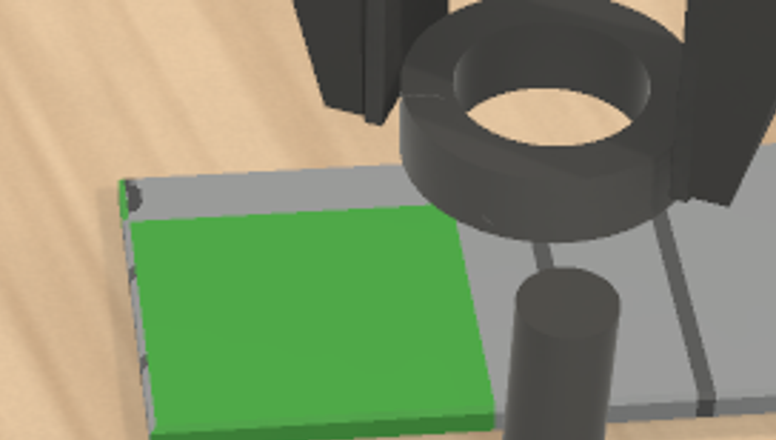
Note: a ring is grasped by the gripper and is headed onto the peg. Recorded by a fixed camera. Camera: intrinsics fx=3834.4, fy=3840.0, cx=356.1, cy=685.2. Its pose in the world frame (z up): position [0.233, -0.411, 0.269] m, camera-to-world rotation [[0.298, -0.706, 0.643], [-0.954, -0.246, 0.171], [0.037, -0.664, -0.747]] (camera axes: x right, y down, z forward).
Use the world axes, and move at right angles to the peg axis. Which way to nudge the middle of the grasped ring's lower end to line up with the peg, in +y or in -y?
-y
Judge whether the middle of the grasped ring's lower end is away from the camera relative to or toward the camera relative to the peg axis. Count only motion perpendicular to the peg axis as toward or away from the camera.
toward
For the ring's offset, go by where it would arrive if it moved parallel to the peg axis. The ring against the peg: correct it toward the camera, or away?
away
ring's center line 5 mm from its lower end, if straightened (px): x=552, y=98
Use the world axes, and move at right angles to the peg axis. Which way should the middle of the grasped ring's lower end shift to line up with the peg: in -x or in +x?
+x
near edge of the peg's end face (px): x=564, y=338
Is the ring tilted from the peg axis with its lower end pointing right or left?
right
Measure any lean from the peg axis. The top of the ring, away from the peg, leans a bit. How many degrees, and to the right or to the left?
2° to the left
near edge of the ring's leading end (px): x=537, y=245
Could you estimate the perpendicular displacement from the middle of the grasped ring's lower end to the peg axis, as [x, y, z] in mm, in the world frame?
[3.4, -2.2, 0.0]
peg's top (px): x=568, y=302
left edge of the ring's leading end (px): x=399, y=138
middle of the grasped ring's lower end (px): x=547, y=149
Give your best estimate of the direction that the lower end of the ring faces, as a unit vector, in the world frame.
[-0.02, -0.03, -1.00]
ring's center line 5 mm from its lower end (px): x=550, y=97
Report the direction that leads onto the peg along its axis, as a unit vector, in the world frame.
[0.00, 0.00, -1.00]
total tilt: 2 degrees
